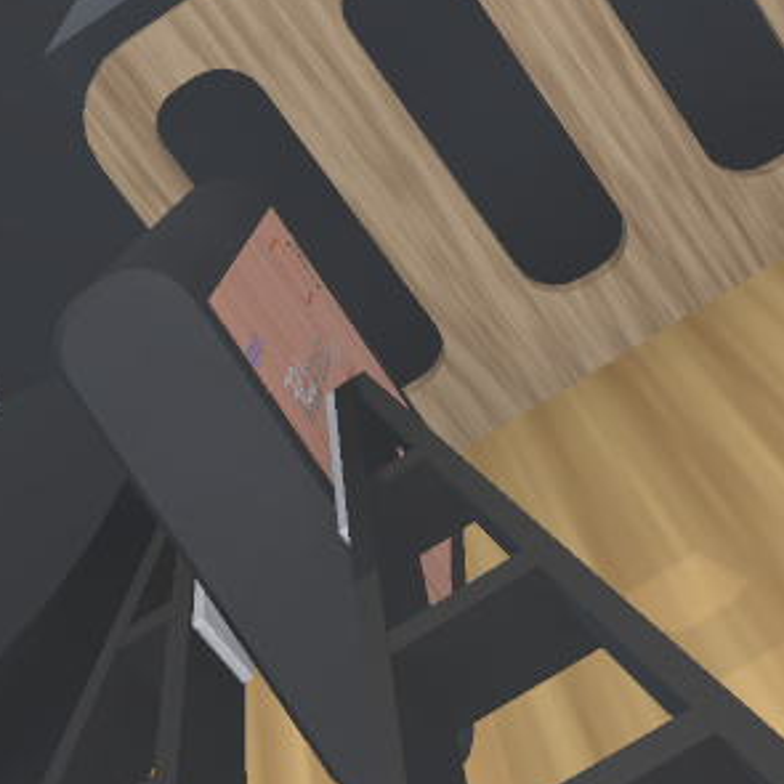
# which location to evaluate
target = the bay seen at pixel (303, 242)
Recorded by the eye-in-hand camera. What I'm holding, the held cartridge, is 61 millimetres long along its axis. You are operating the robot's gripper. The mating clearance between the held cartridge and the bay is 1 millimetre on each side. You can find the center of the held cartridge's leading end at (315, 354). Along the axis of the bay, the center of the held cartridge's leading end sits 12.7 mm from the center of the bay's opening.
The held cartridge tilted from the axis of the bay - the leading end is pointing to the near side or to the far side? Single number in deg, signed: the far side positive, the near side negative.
12
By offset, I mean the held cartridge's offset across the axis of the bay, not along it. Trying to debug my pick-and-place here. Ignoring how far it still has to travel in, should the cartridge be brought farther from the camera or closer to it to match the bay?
Closer
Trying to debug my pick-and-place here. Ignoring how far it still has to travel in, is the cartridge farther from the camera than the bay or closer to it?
Farther
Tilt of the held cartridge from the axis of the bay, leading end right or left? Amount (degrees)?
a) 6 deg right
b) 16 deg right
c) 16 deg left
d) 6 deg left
a
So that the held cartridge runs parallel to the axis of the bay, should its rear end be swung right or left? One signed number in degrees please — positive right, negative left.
6
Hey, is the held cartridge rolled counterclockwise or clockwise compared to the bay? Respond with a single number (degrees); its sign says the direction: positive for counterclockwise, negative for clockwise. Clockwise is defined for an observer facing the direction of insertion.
1
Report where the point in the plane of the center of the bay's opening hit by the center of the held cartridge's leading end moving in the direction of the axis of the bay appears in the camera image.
(312, 313)
